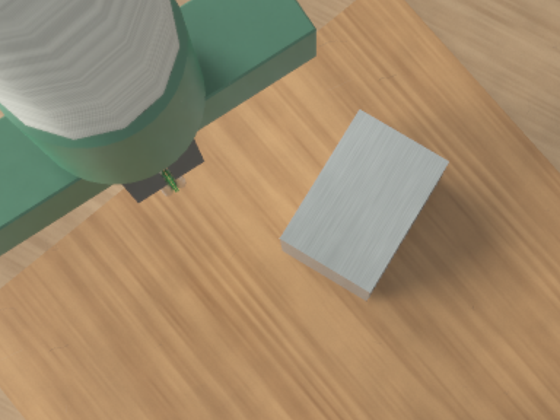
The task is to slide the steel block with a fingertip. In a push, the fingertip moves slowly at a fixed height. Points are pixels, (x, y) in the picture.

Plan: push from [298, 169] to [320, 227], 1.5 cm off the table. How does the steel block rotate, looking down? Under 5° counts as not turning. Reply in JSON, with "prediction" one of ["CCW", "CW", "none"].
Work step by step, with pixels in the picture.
In the picture, it goes mostly down.
The center of mass is at [363, 207].
The push's line passes left of the center of mass.
Pushing down, left of the center of mass, turns it counterclockwise.
Answer: {"prediction": "CCW"}
